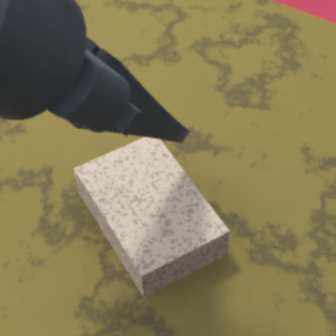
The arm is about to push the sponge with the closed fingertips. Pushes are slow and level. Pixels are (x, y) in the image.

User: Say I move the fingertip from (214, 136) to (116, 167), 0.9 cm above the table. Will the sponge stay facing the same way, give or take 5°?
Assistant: No.
